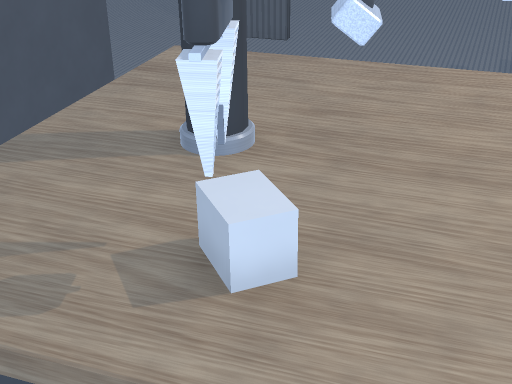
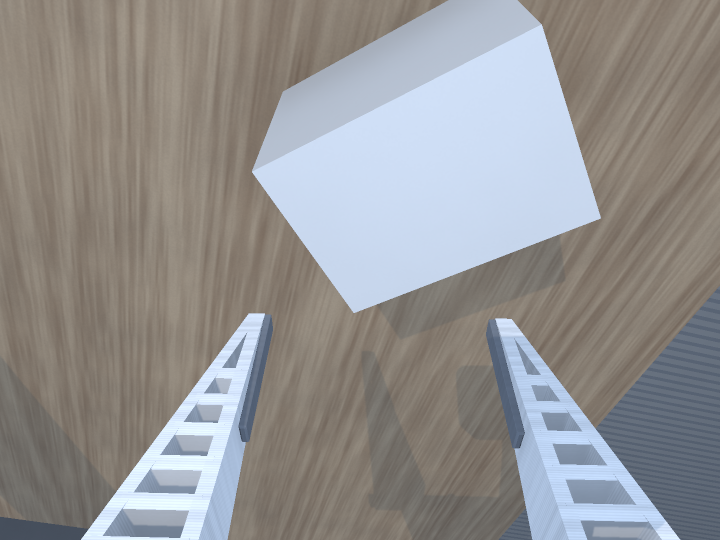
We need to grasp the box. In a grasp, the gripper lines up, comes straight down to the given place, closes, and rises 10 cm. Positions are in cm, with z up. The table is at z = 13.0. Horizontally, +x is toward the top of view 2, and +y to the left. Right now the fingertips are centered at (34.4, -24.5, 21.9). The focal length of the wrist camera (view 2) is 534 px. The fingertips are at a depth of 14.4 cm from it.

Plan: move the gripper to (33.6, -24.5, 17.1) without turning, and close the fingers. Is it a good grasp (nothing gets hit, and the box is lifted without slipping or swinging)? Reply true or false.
false
